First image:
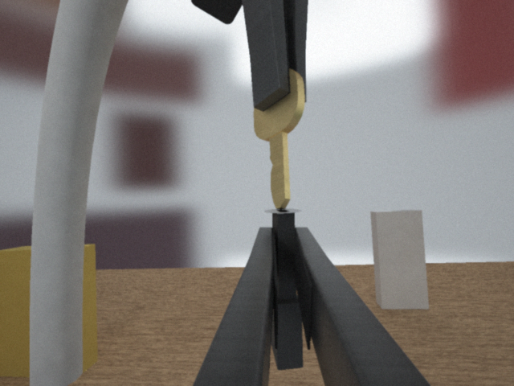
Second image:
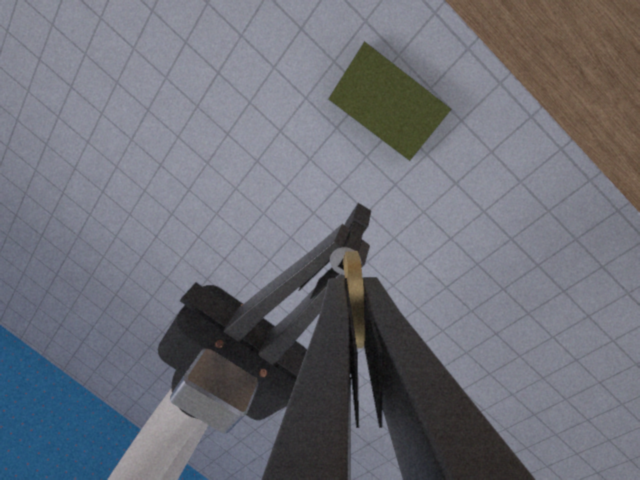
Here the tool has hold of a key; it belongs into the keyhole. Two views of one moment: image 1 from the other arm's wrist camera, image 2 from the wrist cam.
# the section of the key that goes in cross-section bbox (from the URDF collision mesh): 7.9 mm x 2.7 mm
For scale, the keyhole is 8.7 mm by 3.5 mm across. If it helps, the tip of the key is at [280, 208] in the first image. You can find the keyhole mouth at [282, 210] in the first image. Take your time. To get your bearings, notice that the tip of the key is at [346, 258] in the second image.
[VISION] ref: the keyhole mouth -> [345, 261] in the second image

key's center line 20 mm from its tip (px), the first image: [278, 158]
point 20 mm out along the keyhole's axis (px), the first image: [281, 156]
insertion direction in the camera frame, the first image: [0.03, 1.00, 0.05]
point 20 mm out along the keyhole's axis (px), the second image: [338, 286]
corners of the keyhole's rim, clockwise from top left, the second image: [347, 252], [354, 256], [343, 270], [337, 266]
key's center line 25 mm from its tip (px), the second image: [350, 278]
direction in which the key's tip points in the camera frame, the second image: [0.03, -0.22, 0.98]
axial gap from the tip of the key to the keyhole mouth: 0.7 mm
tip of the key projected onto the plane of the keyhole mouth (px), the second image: [346, 258]
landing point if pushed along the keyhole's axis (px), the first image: [280, 210]

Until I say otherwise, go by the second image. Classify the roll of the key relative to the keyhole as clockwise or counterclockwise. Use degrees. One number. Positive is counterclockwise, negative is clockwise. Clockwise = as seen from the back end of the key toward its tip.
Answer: 32.6

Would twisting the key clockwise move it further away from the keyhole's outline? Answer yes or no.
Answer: No

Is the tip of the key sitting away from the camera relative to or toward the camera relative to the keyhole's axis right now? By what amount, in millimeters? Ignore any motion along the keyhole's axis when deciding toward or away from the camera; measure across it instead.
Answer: 1.8 mm toward

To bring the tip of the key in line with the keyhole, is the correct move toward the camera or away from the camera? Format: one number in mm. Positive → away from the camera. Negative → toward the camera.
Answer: 1.8

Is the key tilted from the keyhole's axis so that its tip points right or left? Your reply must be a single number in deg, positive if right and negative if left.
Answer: -7.0

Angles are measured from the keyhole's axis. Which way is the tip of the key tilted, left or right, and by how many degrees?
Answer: Left, 7.0 degrees

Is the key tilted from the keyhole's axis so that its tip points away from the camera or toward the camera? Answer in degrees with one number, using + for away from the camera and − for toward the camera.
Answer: 15.4

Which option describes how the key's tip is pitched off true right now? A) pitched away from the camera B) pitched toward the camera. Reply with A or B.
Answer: A
